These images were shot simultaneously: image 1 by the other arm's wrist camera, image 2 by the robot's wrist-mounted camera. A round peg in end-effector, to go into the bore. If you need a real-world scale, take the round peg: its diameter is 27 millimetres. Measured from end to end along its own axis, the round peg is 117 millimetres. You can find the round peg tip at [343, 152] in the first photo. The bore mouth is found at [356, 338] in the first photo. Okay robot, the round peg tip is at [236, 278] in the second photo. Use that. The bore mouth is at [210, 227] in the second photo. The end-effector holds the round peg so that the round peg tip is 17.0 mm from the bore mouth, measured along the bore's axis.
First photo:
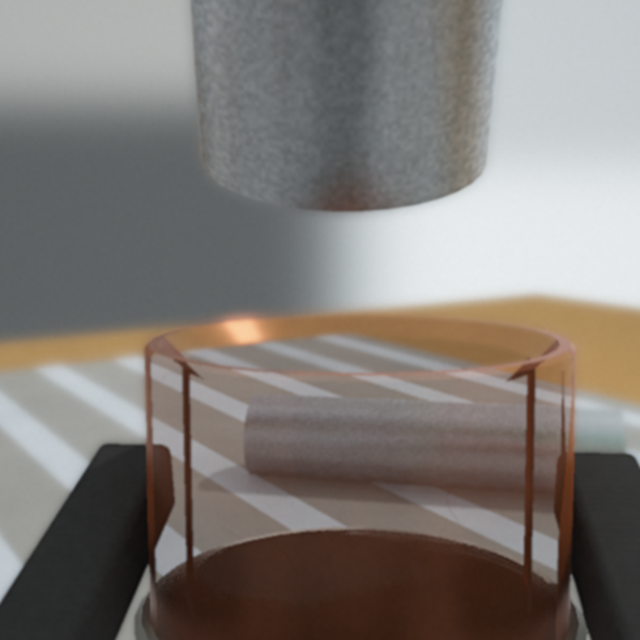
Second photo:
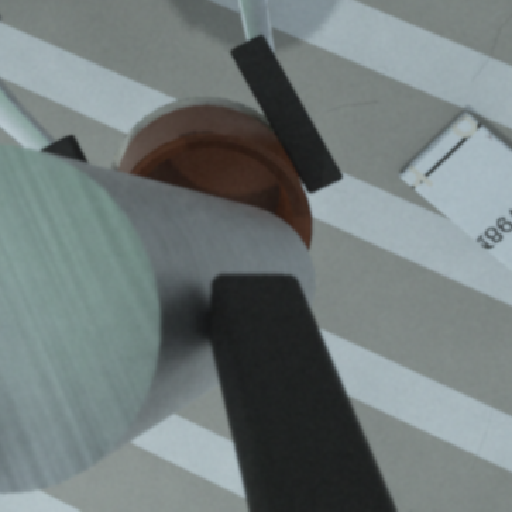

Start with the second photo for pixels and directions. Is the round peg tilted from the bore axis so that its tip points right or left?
Right
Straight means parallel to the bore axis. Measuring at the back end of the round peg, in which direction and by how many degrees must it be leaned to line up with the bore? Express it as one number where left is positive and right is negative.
-10°
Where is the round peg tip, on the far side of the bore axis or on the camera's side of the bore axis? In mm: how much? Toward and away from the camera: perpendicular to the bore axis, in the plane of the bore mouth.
Far side, 4.3 mm
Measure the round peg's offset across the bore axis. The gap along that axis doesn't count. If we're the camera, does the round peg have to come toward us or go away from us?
toward us
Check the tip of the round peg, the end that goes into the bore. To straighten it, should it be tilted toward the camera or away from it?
Toward the camera
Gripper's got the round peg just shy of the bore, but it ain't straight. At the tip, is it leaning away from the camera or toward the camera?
Away
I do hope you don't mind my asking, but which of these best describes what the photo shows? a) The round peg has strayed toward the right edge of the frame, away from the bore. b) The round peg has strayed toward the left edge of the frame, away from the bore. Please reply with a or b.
a
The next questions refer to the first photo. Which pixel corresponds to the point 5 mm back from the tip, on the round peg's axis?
[343, 100]
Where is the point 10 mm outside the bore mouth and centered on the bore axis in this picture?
[356, 227]
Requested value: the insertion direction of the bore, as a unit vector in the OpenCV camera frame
[0.01, 0.99, 0.11]
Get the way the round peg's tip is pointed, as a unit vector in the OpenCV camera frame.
[0.01, 0.86, 0.51]
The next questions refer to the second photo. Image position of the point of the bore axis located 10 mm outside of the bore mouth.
[213, 245]
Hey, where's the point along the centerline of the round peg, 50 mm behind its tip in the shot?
[176, 287]
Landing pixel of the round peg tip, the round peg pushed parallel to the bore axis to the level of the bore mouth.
[229, 245]
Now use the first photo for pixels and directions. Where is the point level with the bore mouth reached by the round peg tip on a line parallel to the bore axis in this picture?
[343, 330]
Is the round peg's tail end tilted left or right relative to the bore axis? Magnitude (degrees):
Right, 1°
